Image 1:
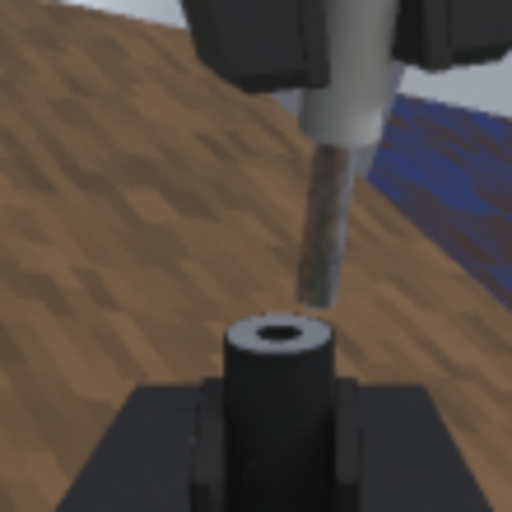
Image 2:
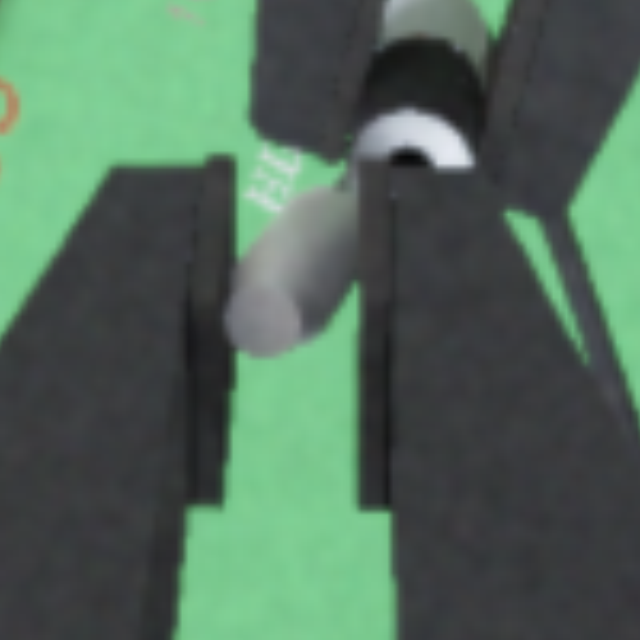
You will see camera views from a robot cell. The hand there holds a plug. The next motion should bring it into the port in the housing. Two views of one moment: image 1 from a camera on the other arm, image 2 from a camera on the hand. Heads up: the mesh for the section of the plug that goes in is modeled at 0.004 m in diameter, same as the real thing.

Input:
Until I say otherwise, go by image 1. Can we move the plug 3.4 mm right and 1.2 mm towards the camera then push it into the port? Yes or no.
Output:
No. That move goes the wrong way. Swing the plug's tail end 7° left and 7° away from the camera, pivoting on its tip. Move the plug 3.4 mm left and 1.2 mm towards the camera. Then guide it straight in.
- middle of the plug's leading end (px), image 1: [314, 303]
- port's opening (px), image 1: [278, 333]
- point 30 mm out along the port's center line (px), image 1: [276, 23]
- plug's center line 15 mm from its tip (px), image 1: [334, 160]
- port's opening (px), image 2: [409, 170]
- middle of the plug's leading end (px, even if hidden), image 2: [363, 185]
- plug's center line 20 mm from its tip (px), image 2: [320, 243]
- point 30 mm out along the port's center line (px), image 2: [386, 323]
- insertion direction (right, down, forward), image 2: [0.09, -0.20, 0.98]
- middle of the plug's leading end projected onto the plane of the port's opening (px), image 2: [365, 173]
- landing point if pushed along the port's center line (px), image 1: [314, 328]

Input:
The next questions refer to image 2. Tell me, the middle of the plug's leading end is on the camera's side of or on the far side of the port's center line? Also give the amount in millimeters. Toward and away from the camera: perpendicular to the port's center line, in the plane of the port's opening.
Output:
0.9 mm to the far side

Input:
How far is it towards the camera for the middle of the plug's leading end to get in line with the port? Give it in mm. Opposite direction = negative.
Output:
0.9
